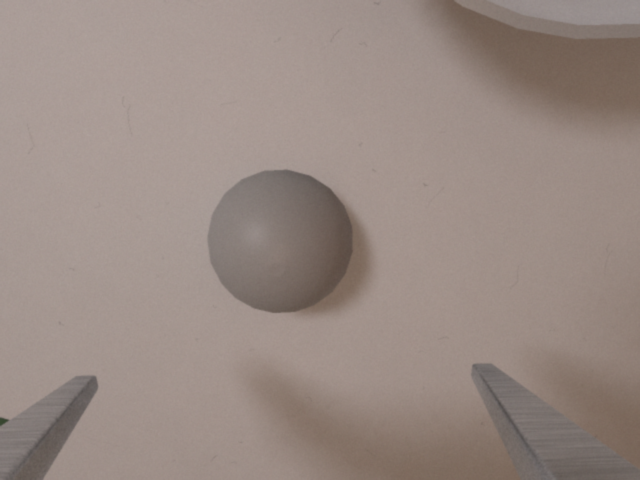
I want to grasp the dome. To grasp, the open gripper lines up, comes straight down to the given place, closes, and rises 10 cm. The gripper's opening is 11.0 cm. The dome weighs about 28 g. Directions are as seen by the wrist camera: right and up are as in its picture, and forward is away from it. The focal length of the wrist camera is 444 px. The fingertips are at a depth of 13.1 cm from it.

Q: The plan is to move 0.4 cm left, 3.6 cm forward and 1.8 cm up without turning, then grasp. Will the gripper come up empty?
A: Yes

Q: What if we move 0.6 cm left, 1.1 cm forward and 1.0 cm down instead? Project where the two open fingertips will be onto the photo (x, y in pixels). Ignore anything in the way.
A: (96, 402) and (440, 392)

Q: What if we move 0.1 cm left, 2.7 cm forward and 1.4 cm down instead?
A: (131, 395) and (441, 386)

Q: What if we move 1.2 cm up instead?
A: (97, 339) and (471, 328)
